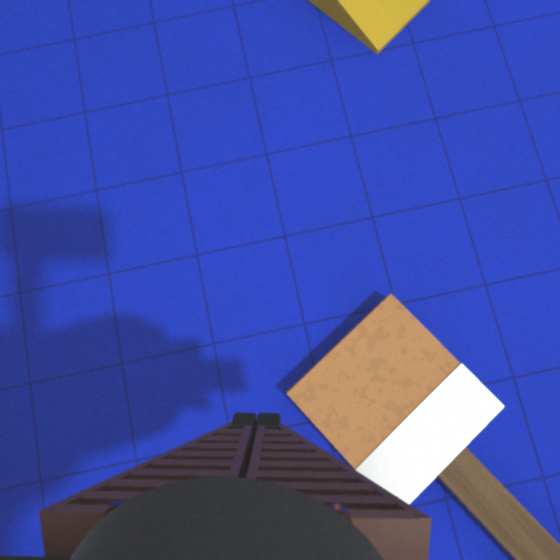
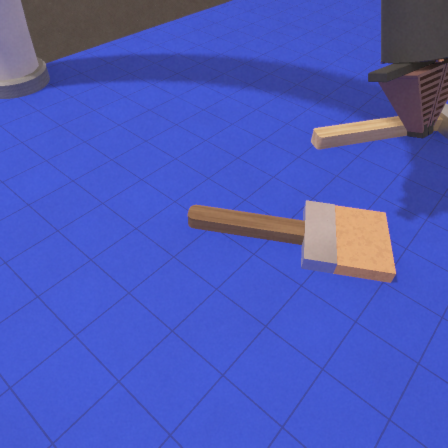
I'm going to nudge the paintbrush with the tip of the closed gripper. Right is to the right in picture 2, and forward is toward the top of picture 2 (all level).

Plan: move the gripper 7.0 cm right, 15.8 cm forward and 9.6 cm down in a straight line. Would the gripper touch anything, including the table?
Yes.
